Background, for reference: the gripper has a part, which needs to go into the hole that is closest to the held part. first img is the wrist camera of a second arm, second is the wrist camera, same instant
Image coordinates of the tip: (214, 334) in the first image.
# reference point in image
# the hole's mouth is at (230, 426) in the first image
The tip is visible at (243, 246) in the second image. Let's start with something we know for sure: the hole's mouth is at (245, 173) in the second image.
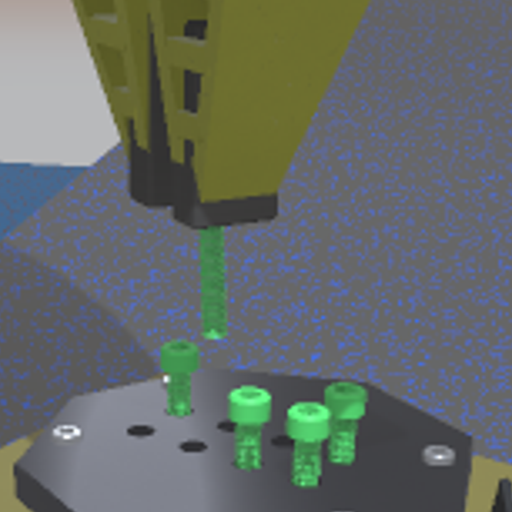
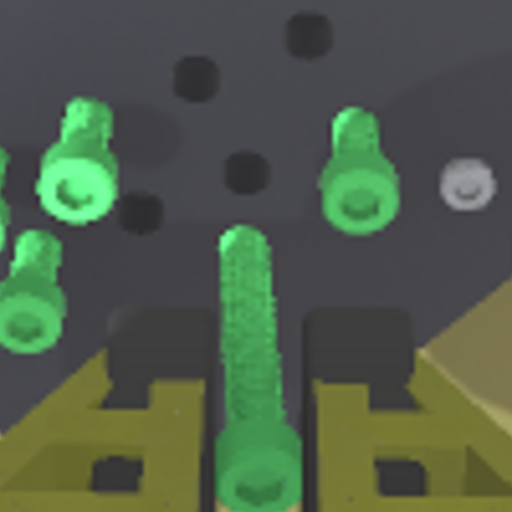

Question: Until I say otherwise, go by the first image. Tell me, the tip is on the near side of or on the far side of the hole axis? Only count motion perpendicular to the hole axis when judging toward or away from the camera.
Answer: near side
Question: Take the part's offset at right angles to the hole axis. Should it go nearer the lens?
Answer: No
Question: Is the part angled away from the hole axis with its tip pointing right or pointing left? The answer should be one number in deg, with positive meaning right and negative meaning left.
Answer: 2
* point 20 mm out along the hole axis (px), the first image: (233, 306)
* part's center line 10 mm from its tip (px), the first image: (212, 271)
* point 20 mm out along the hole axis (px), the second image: (242, 309)
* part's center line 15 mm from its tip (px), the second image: (251, 360)
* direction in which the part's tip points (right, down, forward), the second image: [-0.05, -0.60, 0.80]
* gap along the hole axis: 16.0 mm
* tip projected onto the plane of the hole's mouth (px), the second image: (245, 141)
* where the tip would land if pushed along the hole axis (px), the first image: (213, 430)
